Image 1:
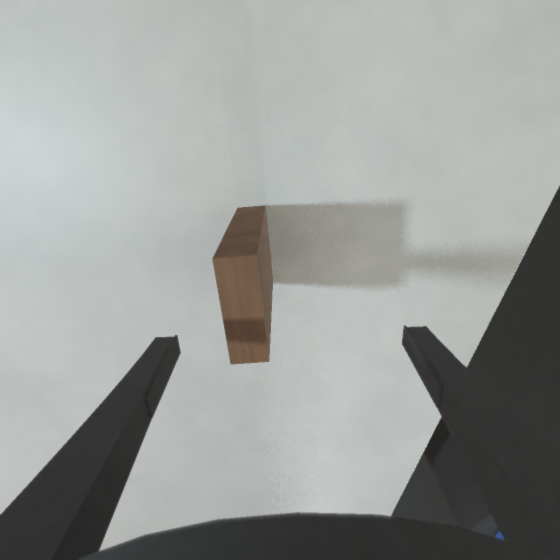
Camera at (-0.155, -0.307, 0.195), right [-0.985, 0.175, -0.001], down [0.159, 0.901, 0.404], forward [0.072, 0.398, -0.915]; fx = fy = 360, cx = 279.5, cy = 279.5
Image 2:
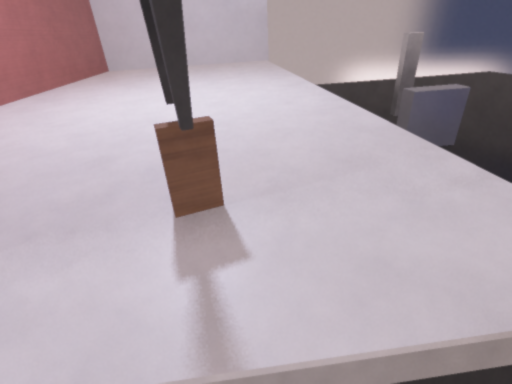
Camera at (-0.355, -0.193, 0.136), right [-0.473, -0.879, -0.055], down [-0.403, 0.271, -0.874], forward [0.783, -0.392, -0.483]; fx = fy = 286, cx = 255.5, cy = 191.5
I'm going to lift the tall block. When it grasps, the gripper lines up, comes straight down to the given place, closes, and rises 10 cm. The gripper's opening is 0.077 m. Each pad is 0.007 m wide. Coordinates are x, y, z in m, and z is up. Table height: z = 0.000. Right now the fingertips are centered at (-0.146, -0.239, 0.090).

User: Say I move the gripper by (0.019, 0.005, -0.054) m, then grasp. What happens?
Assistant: It's held firmly, and lifts cleanly.

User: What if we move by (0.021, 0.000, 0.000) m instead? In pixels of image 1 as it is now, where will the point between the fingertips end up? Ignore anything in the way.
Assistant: (230, 348)

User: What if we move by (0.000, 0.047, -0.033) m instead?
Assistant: (304, 382)
